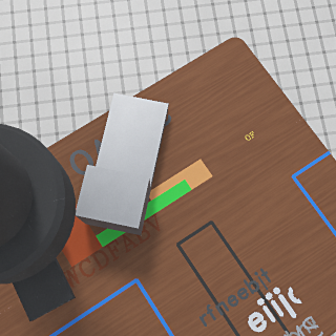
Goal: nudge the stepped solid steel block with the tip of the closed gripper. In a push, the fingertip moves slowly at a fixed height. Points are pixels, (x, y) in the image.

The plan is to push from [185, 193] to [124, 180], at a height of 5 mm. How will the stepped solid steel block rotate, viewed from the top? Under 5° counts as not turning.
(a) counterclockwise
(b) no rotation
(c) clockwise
b
